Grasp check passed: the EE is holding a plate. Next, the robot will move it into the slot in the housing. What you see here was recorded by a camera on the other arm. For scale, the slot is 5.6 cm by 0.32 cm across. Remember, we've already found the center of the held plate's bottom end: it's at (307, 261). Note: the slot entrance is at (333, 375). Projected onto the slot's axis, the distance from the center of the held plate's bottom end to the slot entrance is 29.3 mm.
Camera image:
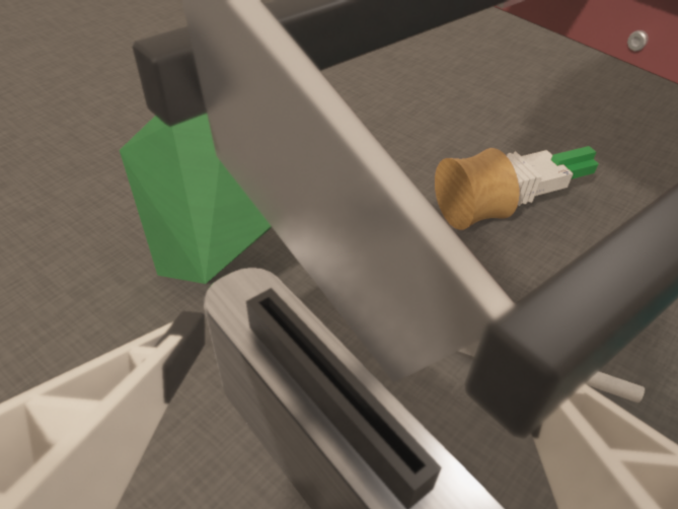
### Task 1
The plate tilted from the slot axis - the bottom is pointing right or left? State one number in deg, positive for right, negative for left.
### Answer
-4
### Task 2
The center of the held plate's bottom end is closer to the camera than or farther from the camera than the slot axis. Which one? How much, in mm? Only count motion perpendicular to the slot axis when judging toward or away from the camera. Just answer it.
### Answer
Farther, 6.2 mm
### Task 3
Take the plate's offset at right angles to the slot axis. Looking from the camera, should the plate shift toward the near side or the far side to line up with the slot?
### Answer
Near side
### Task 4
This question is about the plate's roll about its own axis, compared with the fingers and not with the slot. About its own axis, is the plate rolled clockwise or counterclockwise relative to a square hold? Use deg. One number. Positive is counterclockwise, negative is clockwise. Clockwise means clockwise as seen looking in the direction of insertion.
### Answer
-3
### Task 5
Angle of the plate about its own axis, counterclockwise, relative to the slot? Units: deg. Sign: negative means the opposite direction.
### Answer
1
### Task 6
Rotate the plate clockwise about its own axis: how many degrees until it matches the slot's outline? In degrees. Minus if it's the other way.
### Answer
1
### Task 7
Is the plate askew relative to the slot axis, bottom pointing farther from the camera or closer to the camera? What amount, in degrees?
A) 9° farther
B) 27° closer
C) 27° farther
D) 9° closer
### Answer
C
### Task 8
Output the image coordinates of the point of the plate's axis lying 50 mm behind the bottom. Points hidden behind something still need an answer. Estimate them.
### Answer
(331, 110)
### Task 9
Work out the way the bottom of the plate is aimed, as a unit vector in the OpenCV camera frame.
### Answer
[-0.09, 0.24, 0.97]
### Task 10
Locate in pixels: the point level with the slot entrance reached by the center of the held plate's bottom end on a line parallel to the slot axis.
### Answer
(309, 351)
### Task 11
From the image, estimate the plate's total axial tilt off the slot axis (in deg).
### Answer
27°
